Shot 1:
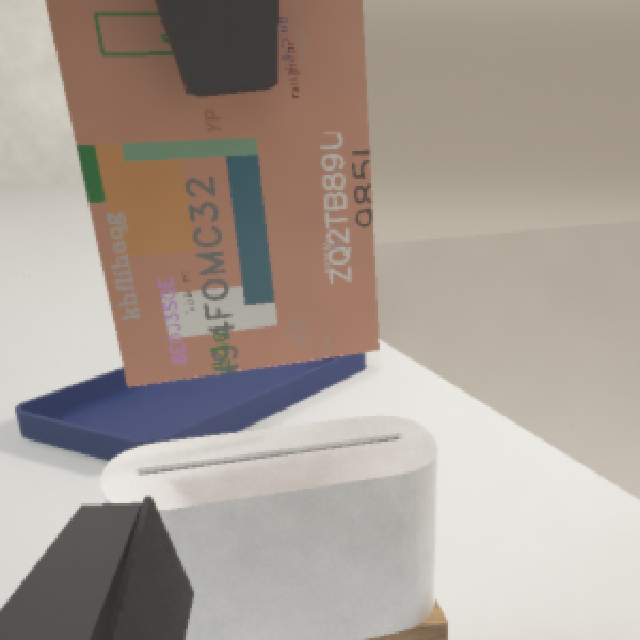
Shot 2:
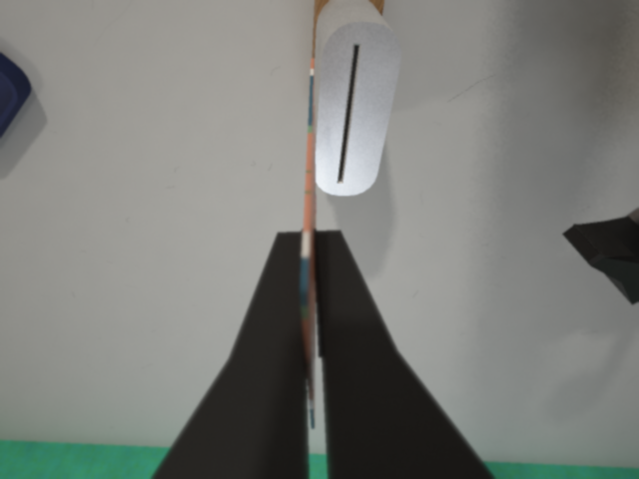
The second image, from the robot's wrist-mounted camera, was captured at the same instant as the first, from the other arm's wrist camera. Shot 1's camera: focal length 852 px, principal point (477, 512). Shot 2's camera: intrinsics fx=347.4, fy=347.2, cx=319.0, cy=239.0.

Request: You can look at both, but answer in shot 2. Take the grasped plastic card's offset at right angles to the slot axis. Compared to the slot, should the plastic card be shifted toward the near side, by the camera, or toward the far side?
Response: Toward the far side, 3.2 mm.
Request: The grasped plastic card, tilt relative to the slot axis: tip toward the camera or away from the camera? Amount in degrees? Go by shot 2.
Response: 0 degrees
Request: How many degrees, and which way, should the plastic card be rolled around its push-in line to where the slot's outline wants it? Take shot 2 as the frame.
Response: 4° clockwise.
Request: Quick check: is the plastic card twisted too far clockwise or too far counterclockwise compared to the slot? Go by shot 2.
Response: counterclockwise
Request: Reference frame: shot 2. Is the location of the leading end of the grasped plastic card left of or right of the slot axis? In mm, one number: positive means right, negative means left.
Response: -13.1
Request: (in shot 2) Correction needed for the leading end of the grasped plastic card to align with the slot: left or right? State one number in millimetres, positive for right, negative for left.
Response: 13.1
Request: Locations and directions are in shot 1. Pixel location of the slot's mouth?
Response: (275, 453)
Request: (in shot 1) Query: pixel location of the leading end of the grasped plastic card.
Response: (260, 367)
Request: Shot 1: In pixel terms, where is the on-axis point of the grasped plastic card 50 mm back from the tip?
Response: (228, 112)
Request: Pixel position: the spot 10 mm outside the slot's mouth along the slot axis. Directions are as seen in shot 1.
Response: (271, 410)
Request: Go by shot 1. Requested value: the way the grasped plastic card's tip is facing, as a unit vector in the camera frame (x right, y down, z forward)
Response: [-0.01, 0.86, 0.52]
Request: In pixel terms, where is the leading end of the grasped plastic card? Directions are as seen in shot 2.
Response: (314, 139)
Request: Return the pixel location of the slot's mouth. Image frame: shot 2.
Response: (347, 123)
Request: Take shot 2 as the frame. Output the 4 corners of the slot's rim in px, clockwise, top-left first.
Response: (354, 48), (359, 48), (342, 181), (338, 180)
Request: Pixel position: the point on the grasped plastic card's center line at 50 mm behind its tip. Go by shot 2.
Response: (312, 239)
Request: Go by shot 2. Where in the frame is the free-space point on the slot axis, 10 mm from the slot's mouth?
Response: (350, 136)
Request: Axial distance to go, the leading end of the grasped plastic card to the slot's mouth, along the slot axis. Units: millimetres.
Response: 13.9 mm
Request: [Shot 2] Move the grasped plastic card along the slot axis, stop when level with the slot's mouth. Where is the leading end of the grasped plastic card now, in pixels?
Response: (312, 121)
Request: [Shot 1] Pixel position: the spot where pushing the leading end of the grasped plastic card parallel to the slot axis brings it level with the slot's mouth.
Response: (265, 424)
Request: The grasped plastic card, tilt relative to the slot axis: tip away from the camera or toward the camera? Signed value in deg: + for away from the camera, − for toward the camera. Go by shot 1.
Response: -2
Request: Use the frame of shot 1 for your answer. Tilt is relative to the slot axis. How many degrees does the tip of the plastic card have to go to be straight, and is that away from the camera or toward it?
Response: 2°, away from the camera
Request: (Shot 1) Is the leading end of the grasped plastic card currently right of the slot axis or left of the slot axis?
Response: Left
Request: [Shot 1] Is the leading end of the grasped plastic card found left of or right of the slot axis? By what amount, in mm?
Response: Left, 1.5 mm
